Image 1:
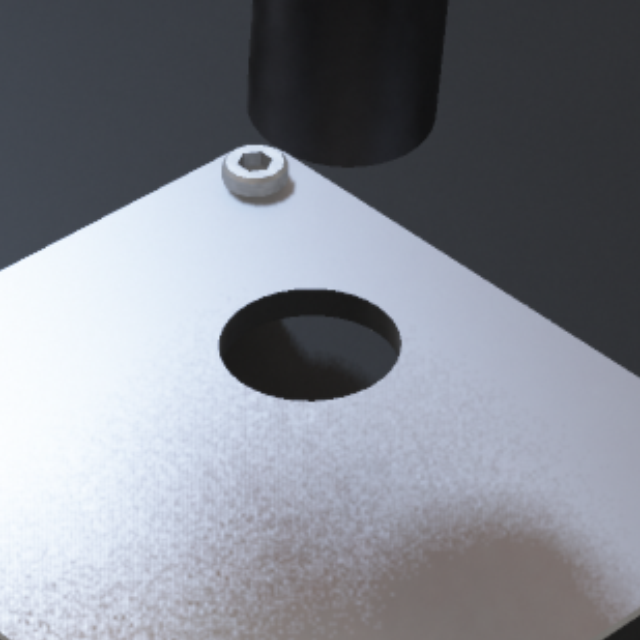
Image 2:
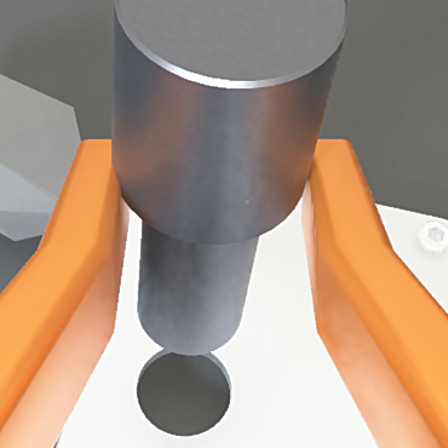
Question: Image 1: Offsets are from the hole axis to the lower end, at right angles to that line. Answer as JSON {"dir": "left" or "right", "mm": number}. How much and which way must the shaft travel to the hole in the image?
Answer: {"dir": "left", "mm": 3.2}
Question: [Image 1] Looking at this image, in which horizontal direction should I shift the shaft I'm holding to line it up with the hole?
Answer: To the left.
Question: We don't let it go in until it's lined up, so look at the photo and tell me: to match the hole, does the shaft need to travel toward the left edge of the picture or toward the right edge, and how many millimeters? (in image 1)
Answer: Toward the left edge, 3.2 mm
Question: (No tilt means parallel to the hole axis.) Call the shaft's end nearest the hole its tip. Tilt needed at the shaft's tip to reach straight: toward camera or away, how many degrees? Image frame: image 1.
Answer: Toward, 4°
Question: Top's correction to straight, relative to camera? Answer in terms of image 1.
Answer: 4° away from the camera.
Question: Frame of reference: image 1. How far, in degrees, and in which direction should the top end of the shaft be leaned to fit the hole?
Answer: 4° to the left
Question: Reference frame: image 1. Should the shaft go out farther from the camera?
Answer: Yes
